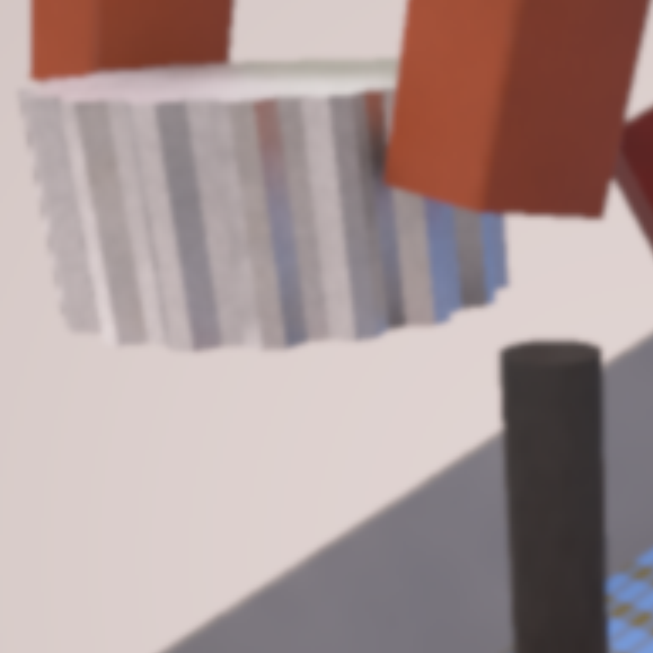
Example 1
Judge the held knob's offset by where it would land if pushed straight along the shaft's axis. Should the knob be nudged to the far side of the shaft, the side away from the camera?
No
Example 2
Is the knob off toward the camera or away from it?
away
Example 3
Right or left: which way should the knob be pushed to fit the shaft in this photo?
It should be pushed to the right.
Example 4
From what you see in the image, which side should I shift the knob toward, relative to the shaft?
The right
